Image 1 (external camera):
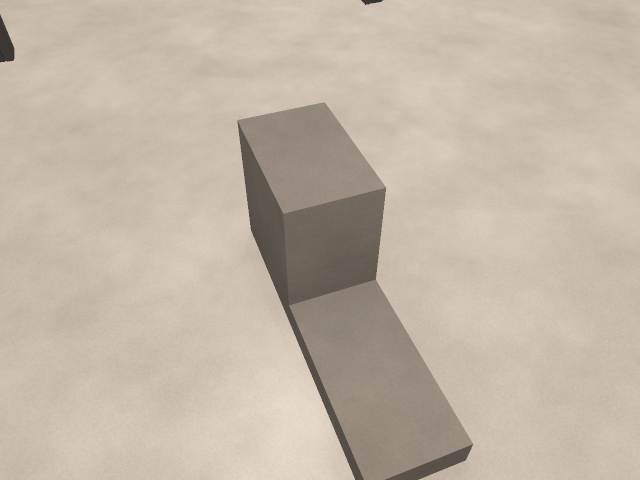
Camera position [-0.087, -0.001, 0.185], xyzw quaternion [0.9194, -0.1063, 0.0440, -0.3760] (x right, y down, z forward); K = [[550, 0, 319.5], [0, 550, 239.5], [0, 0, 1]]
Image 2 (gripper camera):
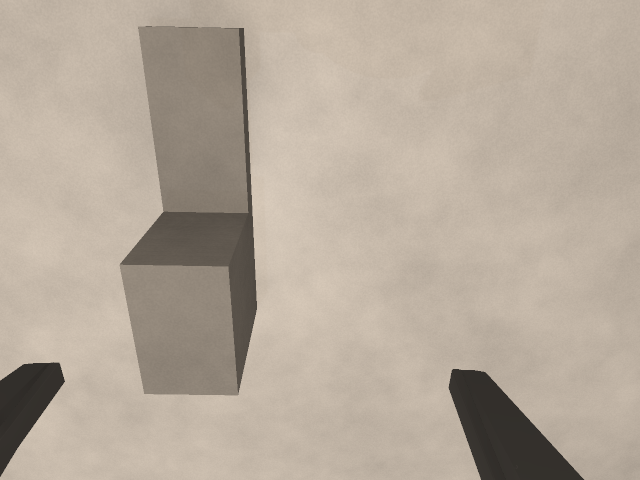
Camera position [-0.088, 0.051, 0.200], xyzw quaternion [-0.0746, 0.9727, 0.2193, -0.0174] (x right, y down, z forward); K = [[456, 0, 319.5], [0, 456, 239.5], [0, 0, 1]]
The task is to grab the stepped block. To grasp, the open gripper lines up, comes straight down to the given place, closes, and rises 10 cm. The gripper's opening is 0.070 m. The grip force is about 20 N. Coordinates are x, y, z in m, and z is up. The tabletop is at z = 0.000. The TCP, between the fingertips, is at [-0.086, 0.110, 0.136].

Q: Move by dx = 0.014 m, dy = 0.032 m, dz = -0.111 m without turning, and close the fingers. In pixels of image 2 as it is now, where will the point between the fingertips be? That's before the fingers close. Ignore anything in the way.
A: [248, 248]

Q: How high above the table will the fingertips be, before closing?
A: 0.025 m

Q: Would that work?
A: No
